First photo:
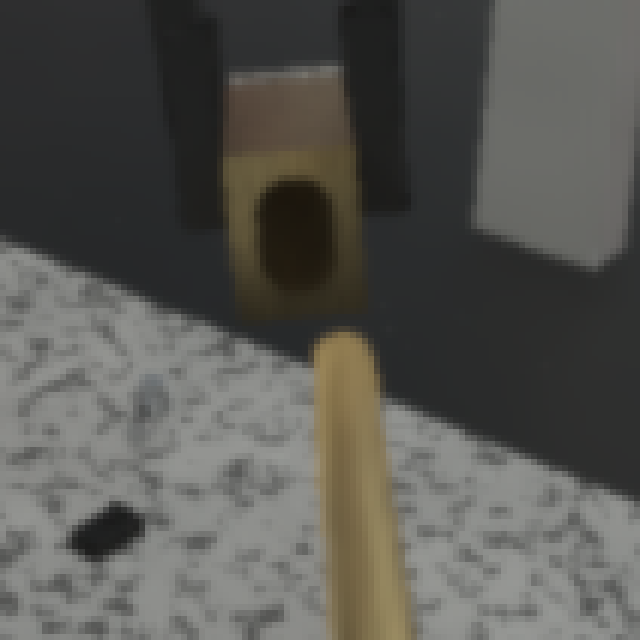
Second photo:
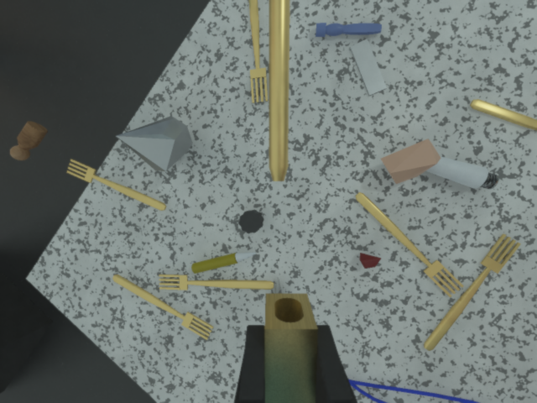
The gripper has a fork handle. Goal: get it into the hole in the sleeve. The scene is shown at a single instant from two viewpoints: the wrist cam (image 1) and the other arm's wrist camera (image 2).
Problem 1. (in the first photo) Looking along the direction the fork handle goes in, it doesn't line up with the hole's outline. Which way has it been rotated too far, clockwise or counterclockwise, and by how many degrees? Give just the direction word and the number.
clockwise 5.0
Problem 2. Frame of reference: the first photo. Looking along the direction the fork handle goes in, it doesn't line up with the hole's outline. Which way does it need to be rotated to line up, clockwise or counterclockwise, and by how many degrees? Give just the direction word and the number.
counterclockwise 5.0
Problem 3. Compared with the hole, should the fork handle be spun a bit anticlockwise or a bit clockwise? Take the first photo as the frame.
anticlockwise
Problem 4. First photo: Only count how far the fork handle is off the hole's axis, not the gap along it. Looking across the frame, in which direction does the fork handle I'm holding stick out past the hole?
To the right.
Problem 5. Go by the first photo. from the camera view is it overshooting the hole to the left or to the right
to the right
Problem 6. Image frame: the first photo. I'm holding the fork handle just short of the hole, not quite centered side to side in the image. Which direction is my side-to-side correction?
Leftward.
